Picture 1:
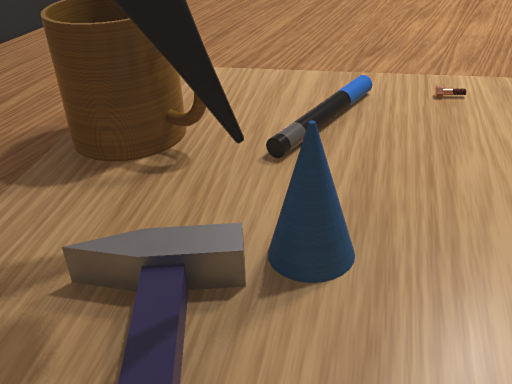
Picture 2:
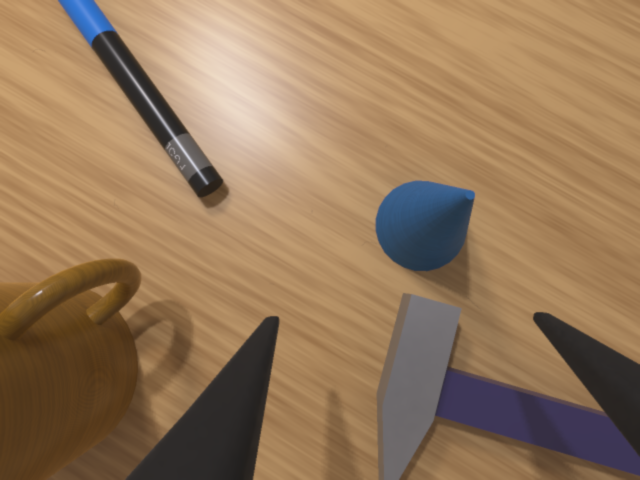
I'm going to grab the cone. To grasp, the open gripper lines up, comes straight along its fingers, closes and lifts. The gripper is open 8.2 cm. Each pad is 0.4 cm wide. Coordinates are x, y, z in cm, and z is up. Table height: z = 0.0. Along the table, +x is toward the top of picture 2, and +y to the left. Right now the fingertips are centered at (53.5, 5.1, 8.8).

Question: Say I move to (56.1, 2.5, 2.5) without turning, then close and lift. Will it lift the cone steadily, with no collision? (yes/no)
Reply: no

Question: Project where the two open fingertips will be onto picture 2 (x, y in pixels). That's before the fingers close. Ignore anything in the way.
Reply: (347, 252) and (522, 249)
